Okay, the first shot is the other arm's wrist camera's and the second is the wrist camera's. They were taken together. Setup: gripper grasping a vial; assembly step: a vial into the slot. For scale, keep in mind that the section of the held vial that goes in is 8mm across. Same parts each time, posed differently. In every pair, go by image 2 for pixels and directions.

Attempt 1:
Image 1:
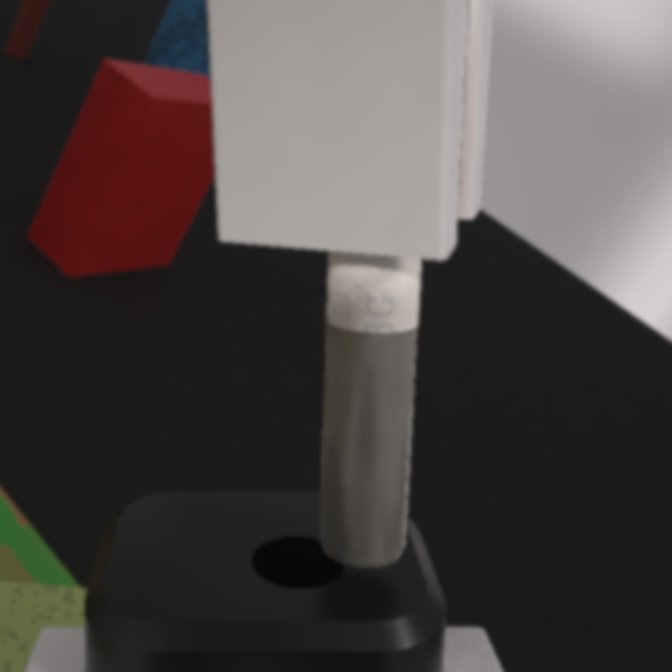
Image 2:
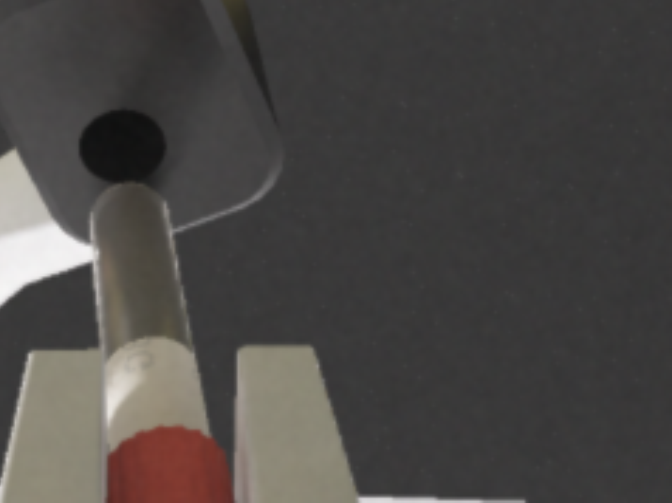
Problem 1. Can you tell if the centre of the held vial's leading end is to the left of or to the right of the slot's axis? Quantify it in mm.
0 mm

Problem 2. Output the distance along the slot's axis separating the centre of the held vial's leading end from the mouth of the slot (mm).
3 mm

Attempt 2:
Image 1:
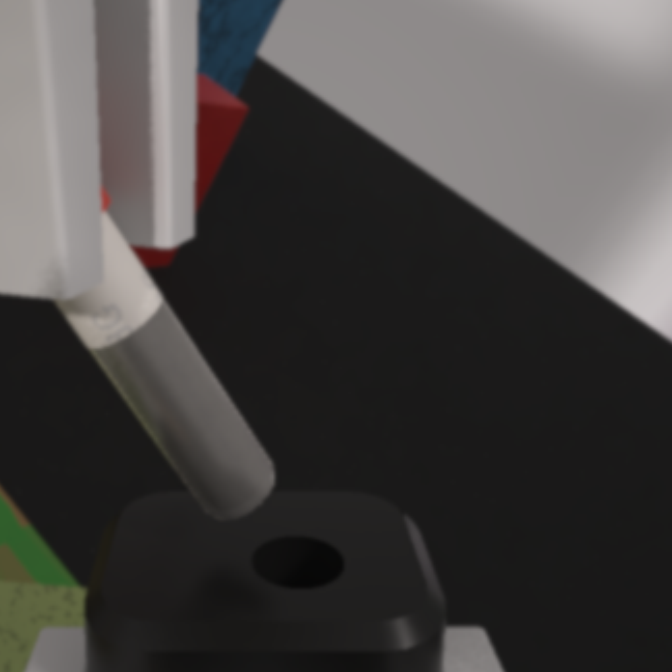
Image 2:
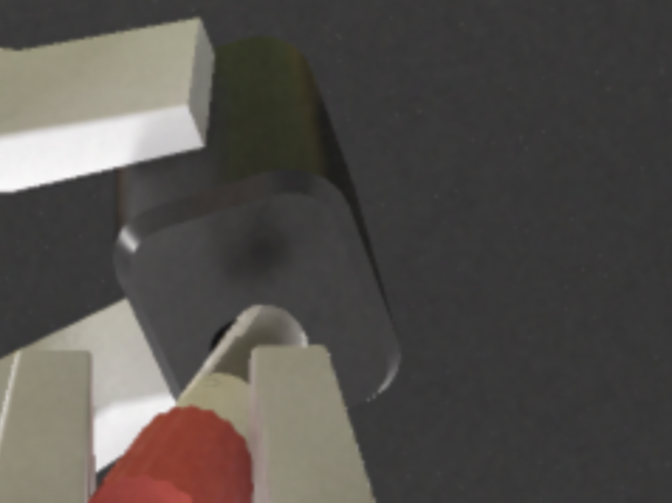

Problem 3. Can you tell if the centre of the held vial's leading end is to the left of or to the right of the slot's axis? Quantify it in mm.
Right, 2 mm

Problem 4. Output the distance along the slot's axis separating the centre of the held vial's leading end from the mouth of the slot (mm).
5 mm

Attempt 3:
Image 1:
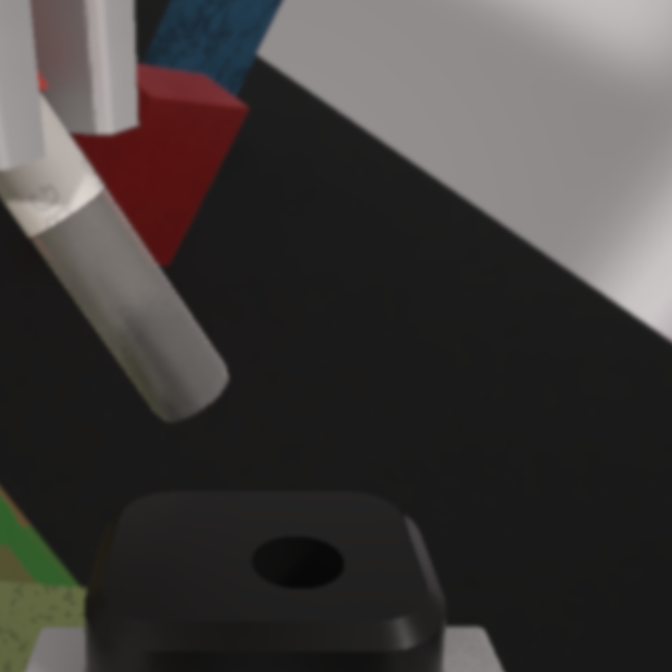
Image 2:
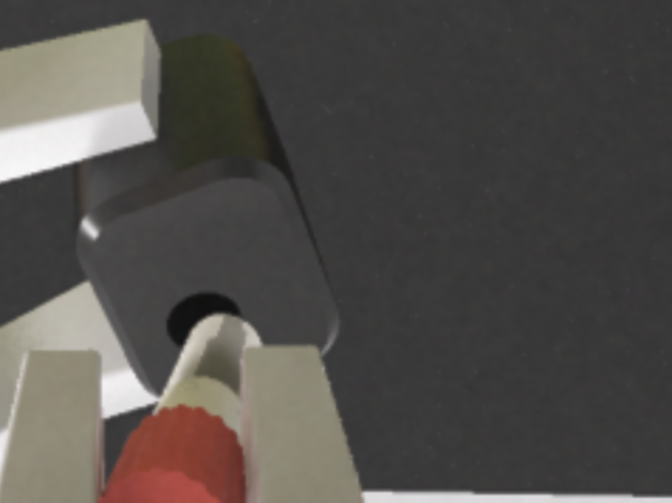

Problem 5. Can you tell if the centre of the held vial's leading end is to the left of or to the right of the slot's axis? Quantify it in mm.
Right, 2 mm

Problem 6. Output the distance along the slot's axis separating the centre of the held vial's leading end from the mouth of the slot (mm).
15 mm

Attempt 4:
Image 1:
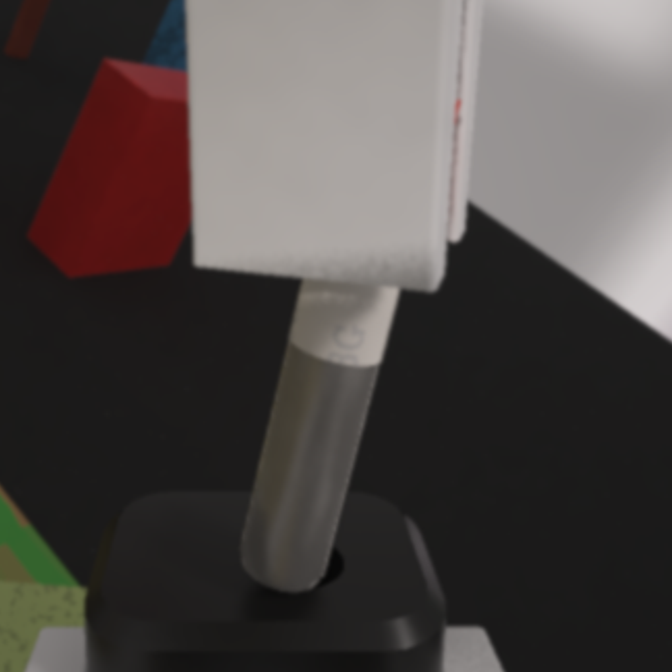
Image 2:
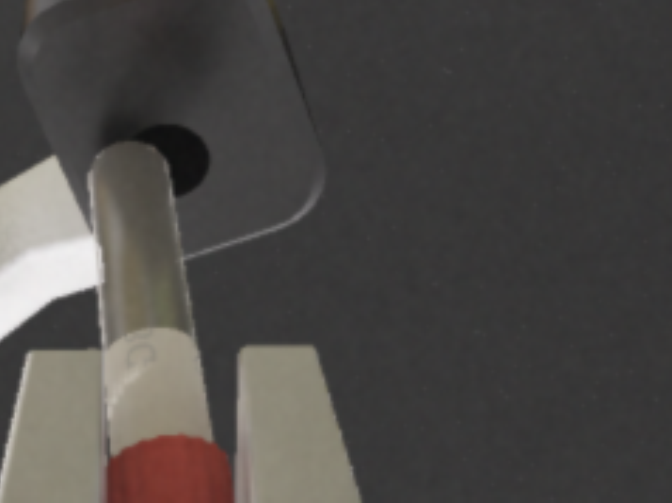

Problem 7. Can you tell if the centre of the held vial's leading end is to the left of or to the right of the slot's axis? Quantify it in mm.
Left, 4 mm

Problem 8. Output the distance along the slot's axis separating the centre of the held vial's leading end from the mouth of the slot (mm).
2 mm

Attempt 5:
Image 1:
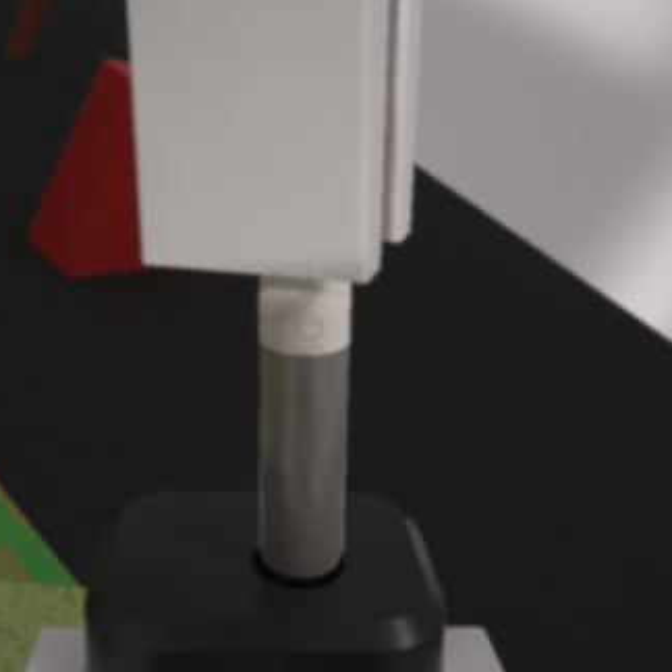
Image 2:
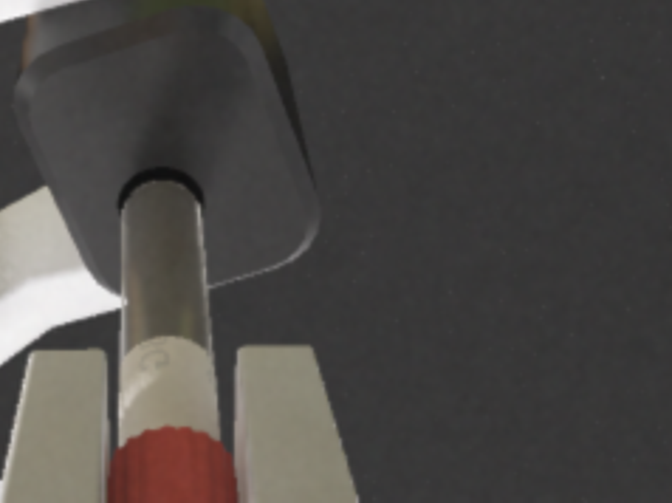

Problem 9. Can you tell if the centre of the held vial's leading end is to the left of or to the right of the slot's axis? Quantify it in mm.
0 mm

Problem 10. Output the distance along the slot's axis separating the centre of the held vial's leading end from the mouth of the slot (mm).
1 mm

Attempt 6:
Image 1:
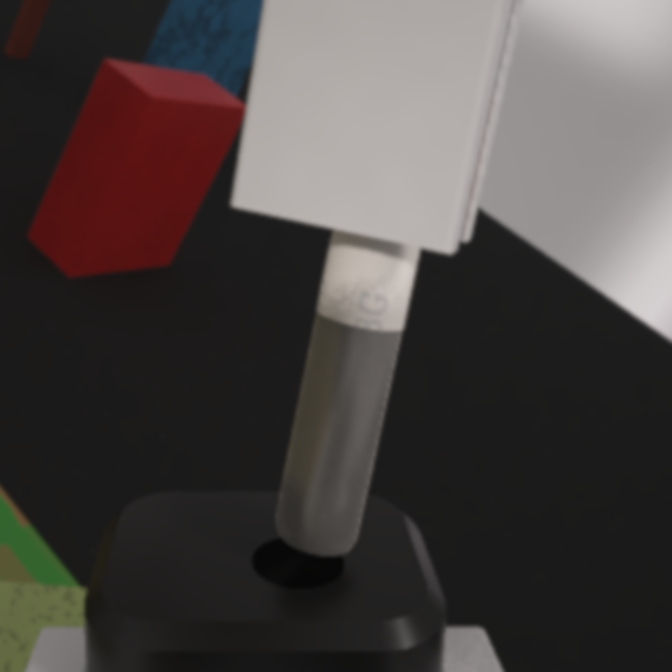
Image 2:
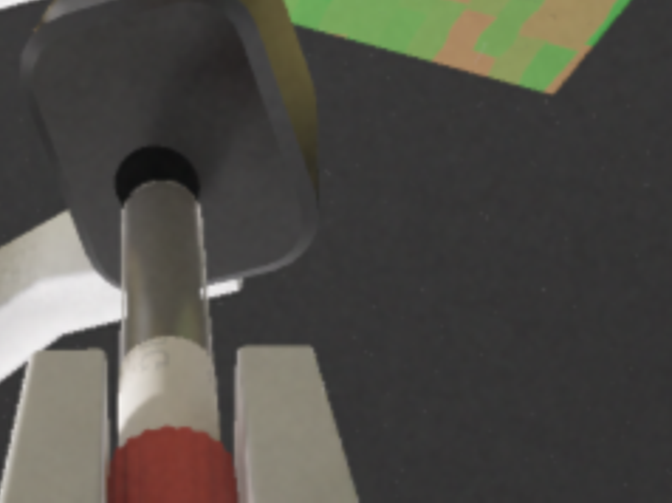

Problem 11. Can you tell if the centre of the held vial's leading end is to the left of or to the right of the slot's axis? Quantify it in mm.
Right, 1 mm

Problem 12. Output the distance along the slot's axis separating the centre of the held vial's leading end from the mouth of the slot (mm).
2 mm
